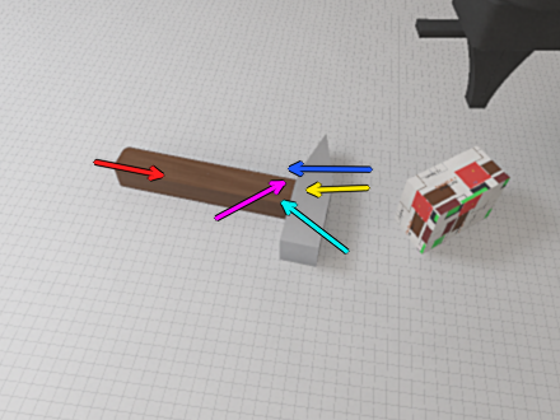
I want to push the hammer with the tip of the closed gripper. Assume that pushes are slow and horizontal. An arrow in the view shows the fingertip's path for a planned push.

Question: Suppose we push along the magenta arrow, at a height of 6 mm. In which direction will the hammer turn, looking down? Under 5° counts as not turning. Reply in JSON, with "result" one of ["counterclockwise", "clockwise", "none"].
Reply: {"result": "clockwise"}

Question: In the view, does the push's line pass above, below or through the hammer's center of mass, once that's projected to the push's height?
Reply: Above it

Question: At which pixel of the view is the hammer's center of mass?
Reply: (301, 202)
